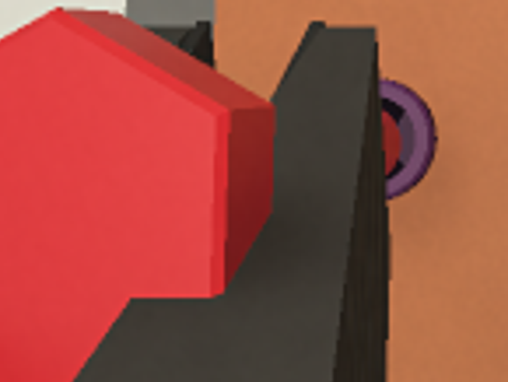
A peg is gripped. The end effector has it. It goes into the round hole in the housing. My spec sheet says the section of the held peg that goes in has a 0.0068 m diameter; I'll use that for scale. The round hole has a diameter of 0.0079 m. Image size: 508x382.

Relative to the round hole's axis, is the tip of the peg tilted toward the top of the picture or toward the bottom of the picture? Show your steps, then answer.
Tip at (361, 144)
50 mm back along its center line: (204, 179)
If it were straight, that would be at (203, 148)
The difference has a component of 30.7 px toward the bottom of the picture
At about 16.69 px/mm, that's 30.7 / 16.69 = 1.8 mm
Its tail end leans asin(1.8 / 50) = 2° that way, so its tip points toward the top of the picture
So: up

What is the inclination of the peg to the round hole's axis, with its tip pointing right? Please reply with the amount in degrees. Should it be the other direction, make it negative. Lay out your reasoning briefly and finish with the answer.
Tip at (361, 144)
50 mm back along its center line: (204, 179)
If it were straight, that would be at (203, 148)
The difference has a component of 2.4 px right
At about 16.42 px/mm, that's 2.4 / 16.42 = 0.1 mm
Its tail end leans asin(0.1 / 50) = 0° that way
So: 0
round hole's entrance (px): (371, 139)
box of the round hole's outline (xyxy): [327, 96, 414, 184]
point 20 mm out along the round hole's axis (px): (324, 140)
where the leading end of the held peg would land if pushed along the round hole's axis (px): (379, 143)
